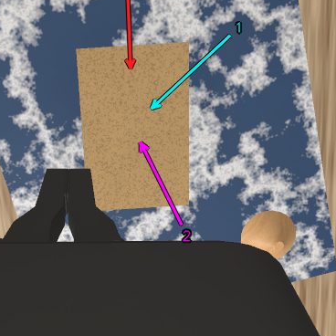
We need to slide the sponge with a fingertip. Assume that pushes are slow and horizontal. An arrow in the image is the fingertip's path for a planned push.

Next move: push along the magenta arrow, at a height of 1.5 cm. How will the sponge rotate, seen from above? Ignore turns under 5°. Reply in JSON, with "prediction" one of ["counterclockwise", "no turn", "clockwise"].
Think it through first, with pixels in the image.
The push goes from (181, 224) to (140, 143).
In the image, it goes mostly up.
The center of mass is at (132, 127).
The push's line passes through the center of mass.
Pushing up, through the center of mass, slides it with almost no turn.
Answer: {"prediction": "no turn"}
